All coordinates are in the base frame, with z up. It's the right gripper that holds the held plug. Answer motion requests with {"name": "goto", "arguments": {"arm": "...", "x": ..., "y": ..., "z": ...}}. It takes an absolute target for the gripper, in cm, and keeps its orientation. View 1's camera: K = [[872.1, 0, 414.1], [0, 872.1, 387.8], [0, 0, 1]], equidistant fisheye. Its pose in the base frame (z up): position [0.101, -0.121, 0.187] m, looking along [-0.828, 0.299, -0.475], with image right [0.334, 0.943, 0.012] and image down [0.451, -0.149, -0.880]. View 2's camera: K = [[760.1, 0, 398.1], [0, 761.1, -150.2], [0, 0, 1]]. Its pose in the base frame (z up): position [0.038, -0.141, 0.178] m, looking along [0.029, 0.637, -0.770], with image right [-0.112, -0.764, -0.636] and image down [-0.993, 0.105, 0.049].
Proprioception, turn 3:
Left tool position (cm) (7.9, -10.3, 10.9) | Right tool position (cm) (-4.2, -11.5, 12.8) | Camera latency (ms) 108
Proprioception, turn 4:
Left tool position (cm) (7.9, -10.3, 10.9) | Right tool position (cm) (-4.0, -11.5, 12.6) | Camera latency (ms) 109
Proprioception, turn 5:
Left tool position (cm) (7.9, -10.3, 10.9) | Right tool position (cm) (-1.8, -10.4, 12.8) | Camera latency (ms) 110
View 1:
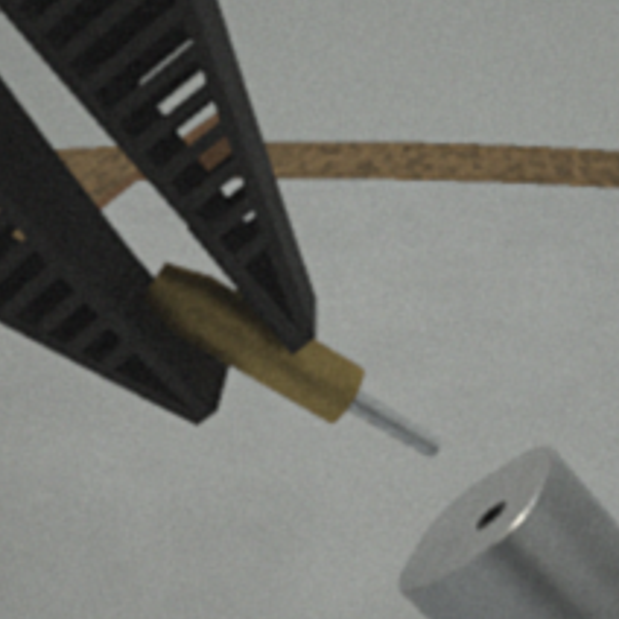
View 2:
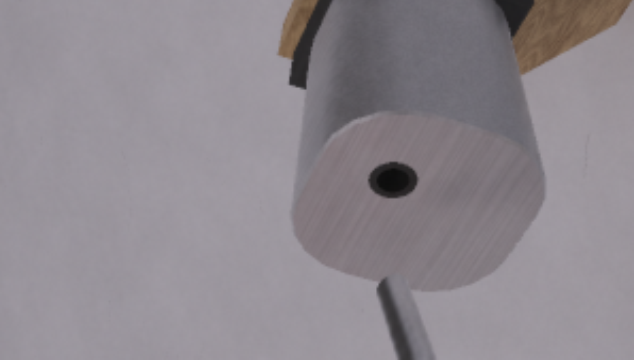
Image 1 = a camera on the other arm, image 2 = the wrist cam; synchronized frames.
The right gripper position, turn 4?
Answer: (-4.0, -11.5, 12.6)
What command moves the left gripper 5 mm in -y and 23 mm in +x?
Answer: {"name": "goto", "arguments": {"arm": "left", "x": 10.2, "y": -10.8, "z": 10.9}}
